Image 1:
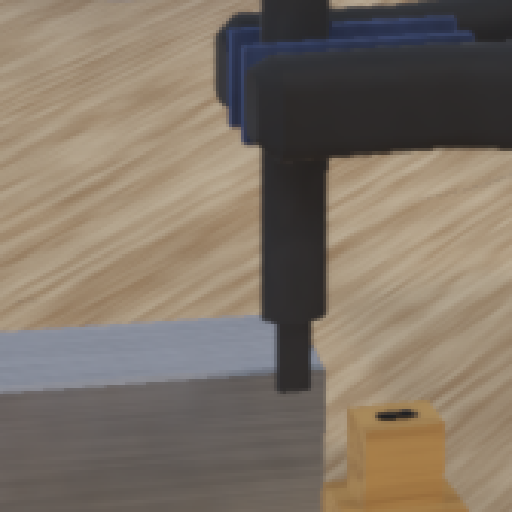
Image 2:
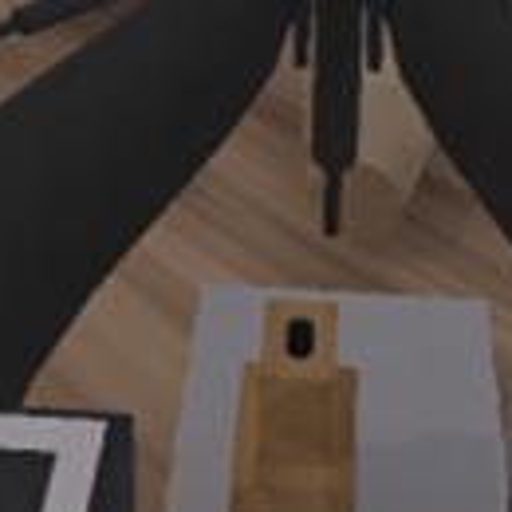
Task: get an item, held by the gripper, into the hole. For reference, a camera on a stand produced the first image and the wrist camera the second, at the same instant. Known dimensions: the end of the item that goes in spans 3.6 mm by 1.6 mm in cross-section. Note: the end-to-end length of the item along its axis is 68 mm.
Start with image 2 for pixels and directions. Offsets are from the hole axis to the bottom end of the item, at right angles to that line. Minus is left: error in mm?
2.3 mm
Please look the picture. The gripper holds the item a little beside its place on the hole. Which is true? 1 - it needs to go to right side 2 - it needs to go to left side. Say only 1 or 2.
2
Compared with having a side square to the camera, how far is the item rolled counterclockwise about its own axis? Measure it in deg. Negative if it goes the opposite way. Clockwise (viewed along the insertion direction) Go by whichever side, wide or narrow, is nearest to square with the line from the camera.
0
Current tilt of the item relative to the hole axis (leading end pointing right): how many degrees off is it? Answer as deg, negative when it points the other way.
0
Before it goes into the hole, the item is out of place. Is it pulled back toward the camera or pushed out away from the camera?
Pushed out
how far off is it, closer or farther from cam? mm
farther, 9.9 mm
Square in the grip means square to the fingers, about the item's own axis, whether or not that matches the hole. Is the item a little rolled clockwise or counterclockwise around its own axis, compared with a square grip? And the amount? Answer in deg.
0°
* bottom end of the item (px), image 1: [293, 389]
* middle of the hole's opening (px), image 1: [396, 415]
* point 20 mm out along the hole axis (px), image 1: [400, 228]
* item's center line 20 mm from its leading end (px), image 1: [294, 200]
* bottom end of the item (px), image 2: [331, 224]
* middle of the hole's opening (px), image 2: [299, 337]
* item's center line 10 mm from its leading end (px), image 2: [335, 128]
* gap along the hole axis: 3.0 mm
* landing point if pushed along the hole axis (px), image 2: [330, 252]
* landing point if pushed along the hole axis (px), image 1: [293, 417]
